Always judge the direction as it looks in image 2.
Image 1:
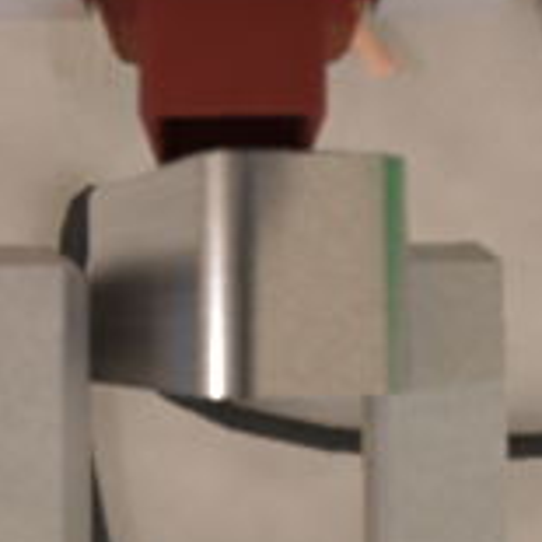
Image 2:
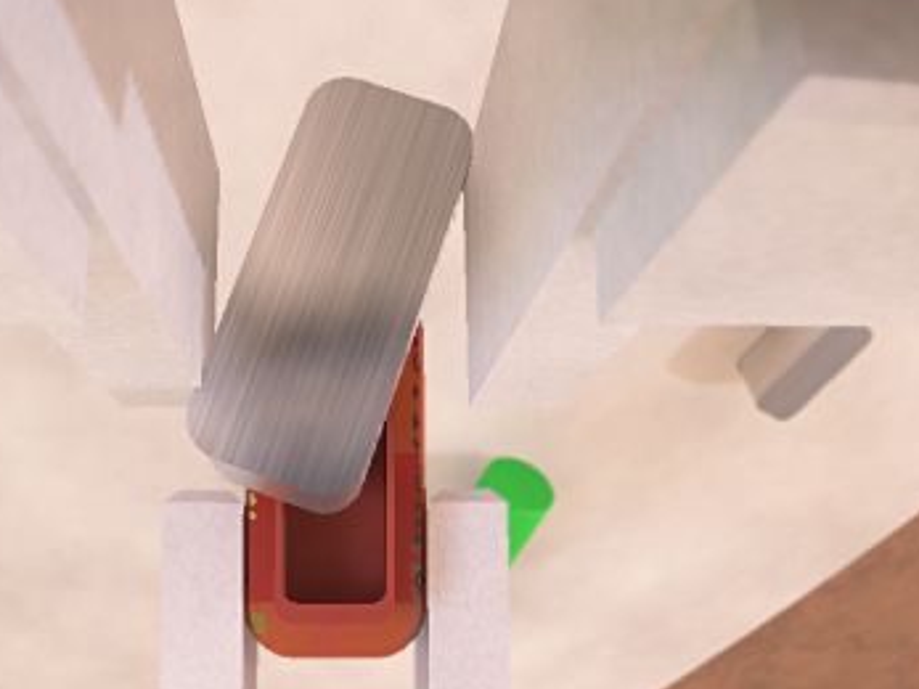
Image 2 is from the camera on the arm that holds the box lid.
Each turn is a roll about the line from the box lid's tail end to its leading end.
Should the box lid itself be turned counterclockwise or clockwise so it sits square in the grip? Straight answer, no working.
counterclockwise
